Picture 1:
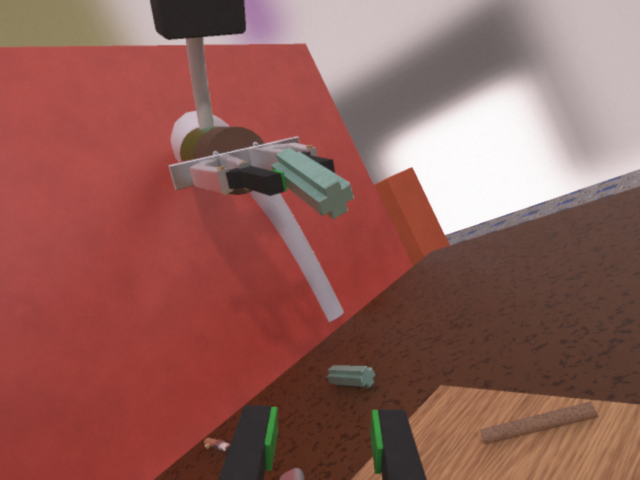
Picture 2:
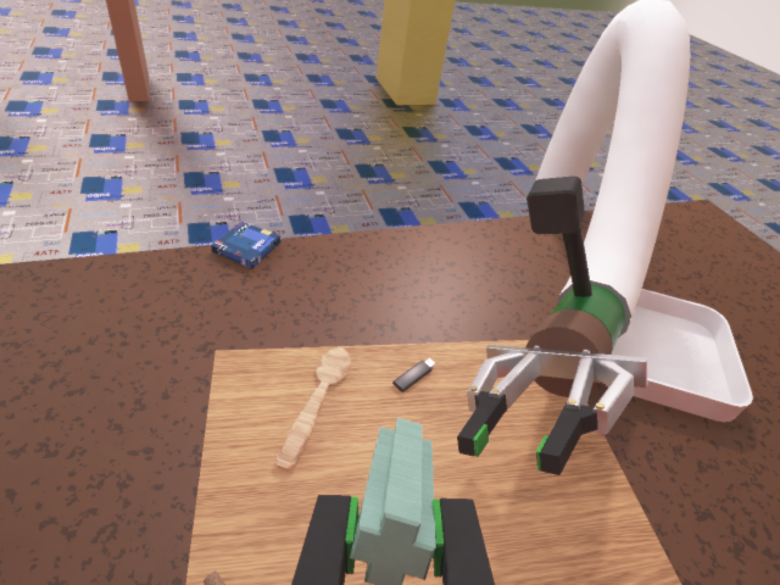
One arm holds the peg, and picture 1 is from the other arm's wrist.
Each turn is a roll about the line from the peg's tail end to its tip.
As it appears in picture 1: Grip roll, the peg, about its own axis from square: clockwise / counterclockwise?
Counterclockwise

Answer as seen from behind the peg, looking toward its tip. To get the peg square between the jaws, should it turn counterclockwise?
Yes

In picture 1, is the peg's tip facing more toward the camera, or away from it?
Toward
